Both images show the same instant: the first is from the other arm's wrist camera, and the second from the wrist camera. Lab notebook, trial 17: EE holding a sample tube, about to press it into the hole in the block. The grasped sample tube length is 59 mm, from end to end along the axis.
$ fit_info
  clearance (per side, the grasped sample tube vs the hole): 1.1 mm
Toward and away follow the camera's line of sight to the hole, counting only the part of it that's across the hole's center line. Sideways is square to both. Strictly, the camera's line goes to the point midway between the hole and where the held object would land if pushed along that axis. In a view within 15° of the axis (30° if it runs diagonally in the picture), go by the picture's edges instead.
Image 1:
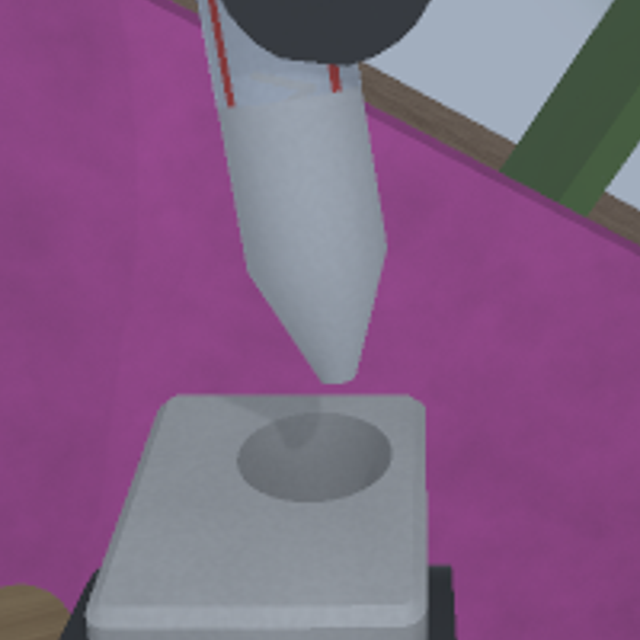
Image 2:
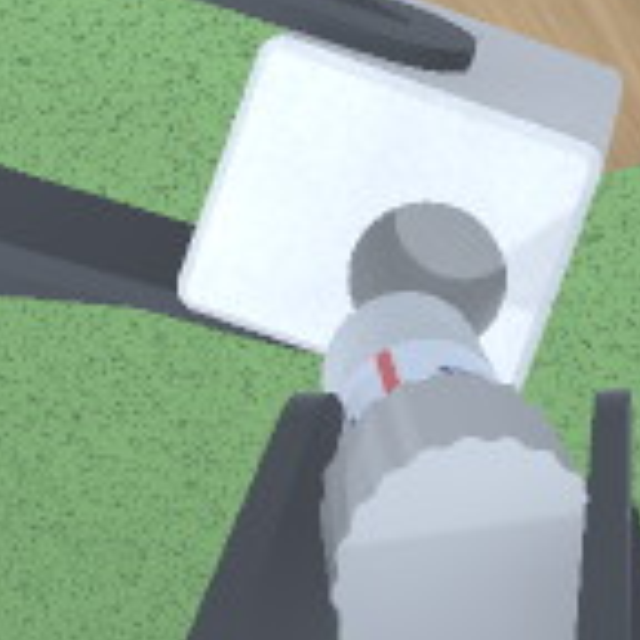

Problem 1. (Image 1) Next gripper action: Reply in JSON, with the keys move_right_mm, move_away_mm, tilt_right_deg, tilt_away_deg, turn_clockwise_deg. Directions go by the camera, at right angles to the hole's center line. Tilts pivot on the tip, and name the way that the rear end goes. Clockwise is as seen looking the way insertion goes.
{"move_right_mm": -2.7, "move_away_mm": 1.4, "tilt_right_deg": 7, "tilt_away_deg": -14, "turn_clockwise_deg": 0}
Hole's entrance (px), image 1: (315, 454)
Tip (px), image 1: (338, 378)
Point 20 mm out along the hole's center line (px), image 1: (308, 286)
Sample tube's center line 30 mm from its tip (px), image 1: (287, 85)
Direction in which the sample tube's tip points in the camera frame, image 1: [0.15, 0.97, 0.19]
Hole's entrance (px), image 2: (427, 279)
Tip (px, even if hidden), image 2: (389, 332)
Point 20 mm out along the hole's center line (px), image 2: (391, 345)
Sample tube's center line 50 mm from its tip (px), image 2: (455, 520)
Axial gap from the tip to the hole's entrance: 10.1 mm
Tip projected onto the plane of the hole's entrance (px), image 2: (407, 300)
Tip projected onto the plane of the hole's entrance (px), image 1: (341, 461)

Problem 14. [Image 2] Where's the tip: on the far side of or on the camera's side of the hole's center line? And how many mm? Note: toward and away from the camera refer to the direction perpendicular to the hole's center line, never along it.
Far side, 2.9 mm

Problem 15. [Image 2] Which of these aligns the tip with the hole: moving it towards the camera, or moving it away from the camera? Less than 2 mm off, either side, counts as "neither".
Towards
